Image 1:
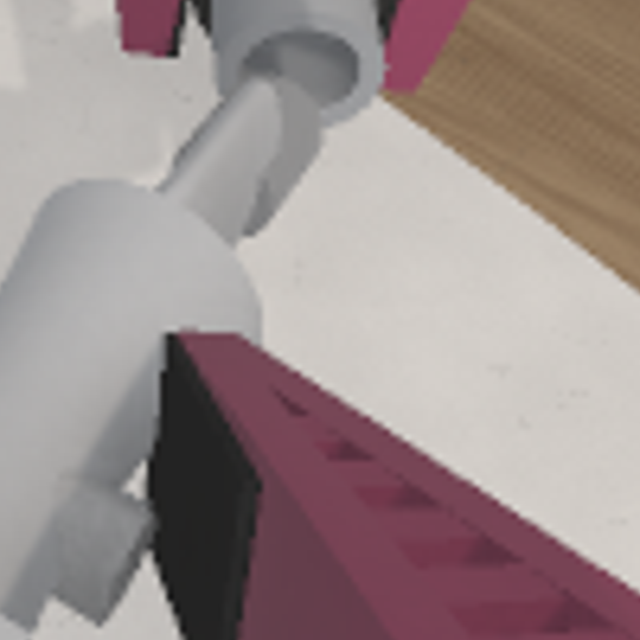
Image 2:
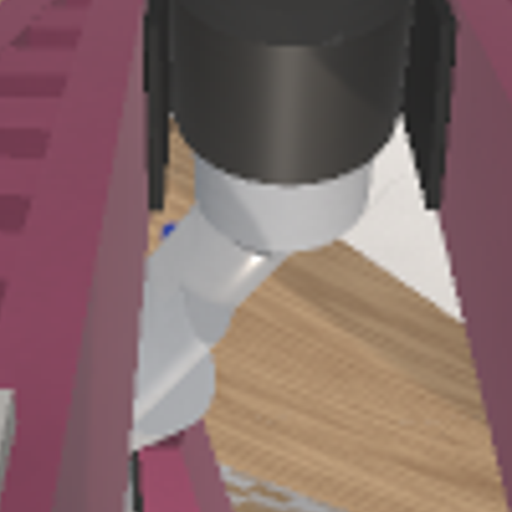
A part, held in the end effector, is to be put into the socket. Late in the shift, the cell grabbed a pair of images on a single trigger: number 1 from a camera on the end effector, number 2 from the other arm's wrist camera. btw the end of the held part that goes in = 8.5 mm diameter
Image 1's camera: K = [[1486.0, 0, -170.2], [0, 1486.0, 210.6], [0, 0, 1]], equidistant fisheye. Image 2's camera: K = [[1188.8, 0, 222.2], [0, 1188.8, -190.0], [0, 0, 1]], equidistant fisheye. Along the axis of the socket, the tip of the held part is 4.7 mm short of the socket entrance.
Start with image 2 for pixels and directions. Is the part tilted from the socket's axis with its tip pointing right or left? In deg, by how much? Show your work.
Tip at [252, 217]
10 mm back along its center line: [192, 283]
If it were straight, that would be at [250, 288]
The difference has a component of 57.6 px left
At about 11.44 px/mm, that's 57.6 / 11.44 = 5.0 mm
Its rear end leans asin(5.0 / 10) = 30° that way, so its tip points right
=> Right, 30°
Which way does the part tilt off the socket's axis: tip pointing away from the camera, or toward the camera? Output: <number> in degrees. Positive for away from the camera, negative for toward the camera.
5
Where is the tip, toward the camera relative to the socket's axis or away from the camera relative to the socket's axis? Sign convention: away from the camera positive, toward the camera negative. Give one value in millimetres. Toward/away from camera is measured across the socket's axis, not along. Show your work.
Image 2: tip at [252, 217], socket at [281, 184]
Image 1: tip at [276, 118], socket at [300, 74]
Let g be the gap along the axis, d the offset away from image 2's camera, and s the offset to the right in image 2
s ≈ -2.3 mm
In image 2 it looks 2.9 mm out along the axis: 0.66 g - 0.75 d - 0.01 s = 2.9
In image 1 it looks 3.1 mm out along the axis: 0.72 g + 0.66 d + 0.21 s = 3.1
Solving: g = 4.7 mm, d = 0.3 mm
=> 0.3
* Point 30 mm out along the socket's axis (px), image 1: [331, 397]
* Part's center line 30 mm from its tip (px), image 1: [81, 367]
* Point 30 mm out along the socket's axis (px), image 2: [271, 382]
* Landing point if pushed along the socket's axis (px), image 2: [253, 180]
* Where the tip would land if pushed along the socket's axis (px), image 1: [272, 75]
